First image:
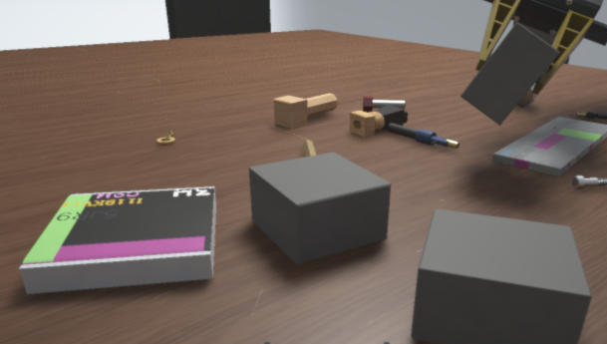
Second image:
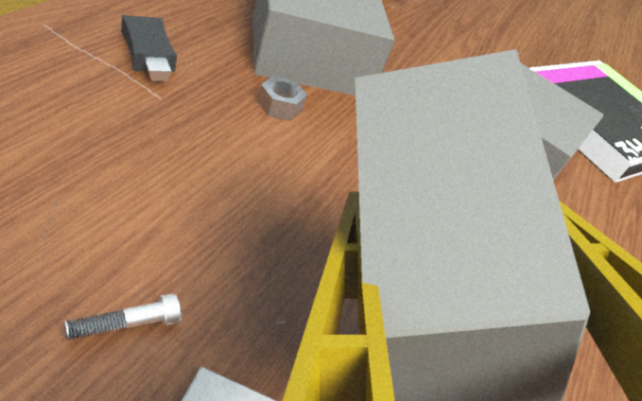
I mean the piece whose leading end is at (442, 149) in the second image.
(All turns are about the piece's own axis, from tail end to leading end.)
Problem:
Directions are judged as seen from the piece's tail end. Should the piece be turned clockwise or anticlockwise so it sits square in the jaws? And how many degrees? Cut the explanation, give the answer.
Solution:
clockwise, 13 degrees
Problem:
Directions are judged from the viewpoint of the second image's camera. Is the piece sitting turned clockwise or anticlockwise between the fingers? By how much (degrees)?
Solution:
anticlockwise, 13 degrees
